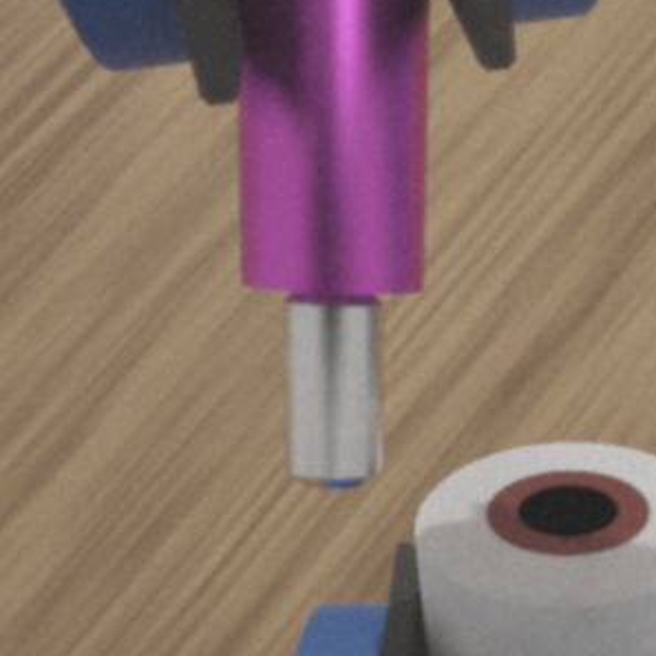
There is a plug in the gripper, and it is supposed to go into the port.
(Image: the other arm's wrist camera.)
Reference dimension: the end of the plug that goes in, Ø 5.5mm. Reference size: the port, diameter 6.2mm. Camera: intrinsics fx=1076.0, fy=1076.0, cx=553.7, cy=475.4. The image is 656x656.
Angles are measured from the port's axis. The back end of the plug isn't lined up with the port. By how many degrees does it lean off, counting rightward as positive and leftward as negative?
+6°

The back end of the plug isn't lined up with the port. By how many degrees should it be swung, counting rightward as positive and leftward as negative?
-6°

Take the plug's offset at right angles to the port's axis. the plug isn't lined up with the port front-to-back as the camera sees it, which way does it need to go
back, away from the camera

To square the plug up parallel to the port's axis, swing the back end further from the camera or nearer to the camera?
nearer

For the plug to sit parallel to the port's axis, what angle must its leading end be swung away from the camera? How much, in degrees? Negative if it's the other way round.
15
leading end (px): [333, 481]
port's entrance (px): [568, 510]
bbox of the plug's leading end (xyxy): [299, 473, 367, 489]
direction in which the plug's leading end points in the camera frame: [-0.05, 0.97, 0.24]
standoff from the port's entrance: 4 mm
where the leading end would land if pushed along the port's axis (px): [341, 538]
